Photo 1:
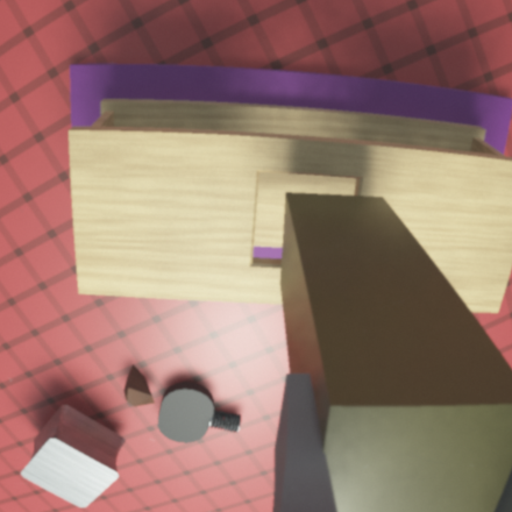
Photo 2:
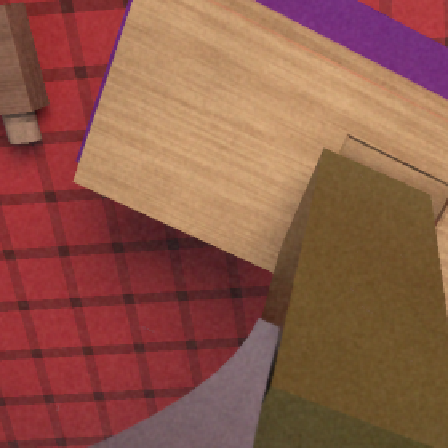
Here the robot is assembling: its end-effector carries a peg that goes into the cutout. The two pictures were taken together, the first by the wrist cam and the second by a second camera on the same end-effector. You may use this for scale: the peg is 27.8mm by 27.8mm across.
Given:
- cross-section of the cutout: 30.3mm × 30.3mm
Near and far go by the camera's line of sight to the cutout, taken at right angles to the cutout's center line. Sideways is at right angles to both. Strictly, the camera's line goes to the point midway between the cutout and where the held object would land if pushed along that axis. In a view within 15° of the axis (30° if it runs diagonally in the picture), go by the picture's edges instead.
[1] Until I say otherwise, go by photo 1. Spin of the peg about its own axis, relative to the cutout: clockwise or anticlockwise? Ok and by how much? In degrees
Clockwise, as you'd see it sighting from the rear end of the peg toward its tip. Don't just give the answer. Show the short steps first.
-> Across its tip, its midline runs from [282, 239] to [377, 243]
Matched to the cutout, that would run from [282, 237] to [377, 244]
So it's rolled about 2° anticlockwise
Answer: Anticlockwise, 2°
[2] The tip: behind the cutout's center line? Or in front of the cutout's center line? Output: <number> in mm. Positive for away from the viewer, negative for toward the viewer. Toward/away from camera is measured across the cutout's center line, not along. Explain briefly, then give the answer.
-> Photo 1: tip at [330, 241], cutout at [305, 223]
Photo 2: tip at [354, 221], cutout at [376, 217]
Let g be the gap along the axis, d the offset away from photo 1's camera, and s the offset to the right in photo 1
s ≈ 5.5 mm
In photo 1 it looks 7.0 mm out along the axis: 0.41 g + 0.91 d - 0.04 s = 7.0
In photo 2 it looks 1.0 mm out along the axis: 0.29 g - 0.96 d - 0.05 s = 1.0
Solving: g = 12.3 mm, d = 2.4 mm
Answer: +2.4
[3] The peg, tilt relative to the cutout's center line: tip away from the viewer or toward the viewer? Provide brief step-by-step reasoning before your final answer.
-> If it were straight, the peg would be seen about 27° from end-on
It's seen about 21° from end-on
Its rear end leans 27 - 21 = 6° toward the viewer, so its tip points away from the viewer
Answer: Away
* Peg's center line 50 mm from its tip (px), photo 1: [361, 322]
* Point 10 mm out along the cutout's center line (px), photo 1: [309, 236]
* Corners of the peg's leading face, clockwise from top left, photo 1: [285, 192], [382, 196], [371, 286], [279, 283]
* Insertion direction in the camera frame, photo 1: [0.02, -0.46, 0.89]
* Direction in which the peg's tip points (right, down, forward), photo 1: [0.05, -0.38, 0.92]
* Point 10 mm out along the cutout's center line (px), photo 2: [376, 229]
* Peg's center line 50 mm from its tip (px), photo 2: [345, 323]
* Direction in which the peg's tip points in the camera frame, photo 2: [0.04, -0.51, 0.86]
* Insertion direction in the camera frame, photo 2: [0.03, -0.43, 0.90]
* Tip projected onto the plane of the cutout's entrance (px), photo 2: [355, 207]
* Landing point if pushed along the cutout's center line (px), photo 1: [324, 224]
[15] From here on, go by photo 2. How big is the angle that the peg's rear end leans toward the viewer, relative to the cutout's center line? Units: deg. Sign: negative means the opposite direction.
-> -5
